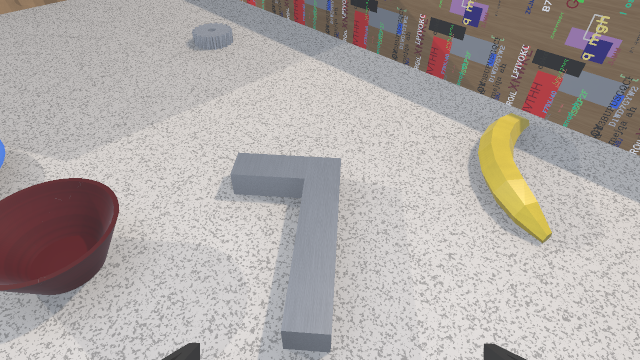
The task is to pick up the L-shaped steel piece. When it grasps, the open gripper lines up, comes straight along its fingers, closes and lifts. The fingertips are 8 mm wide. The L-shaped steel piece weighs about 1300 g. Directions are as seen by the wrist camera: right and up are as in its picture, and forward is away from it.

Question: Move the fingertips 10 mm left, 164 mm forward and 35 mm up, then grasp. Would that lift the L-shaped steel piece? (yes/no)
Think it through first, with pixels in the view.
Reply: Open fingertips: [251, 217] and [385, 218]
Their height above the table: 11 mm
Way in: clear.
The fingers overlap it by 25 mm from their tips.
Width at the pads: 32 mm
Once gripped, the pads press on it about 5° from head-on.
Weight: about 1300 g
Center of mass: [302, 217]
The pads can hold that.
Answer: yes

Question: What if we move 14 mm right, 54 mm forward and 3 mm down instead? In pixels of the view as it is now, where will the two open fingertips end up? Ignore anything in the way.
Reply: [259, 312] and [466, 312]
